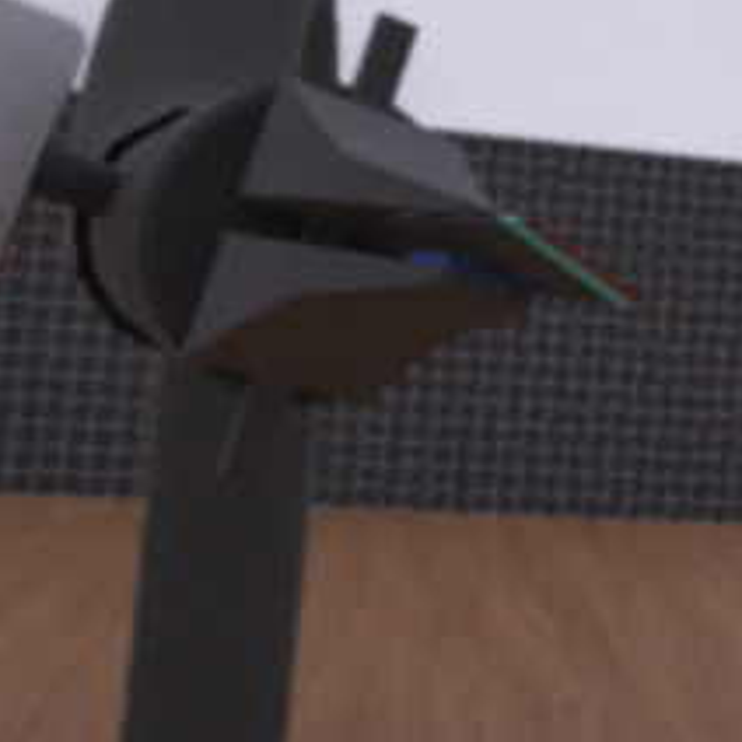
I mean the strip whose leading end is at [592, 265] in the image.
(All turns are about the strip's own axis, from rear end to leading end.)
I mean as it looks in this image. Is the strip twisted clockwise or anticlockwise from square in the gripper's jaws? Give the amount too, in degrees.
16° clockwise

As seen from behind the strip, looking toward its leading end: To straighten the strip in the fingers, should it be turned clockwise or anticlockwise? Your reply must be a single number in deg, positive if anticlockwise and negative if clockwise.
-16

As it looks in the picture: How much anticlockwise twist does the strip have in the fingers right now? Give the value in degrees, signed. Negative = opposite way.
-16
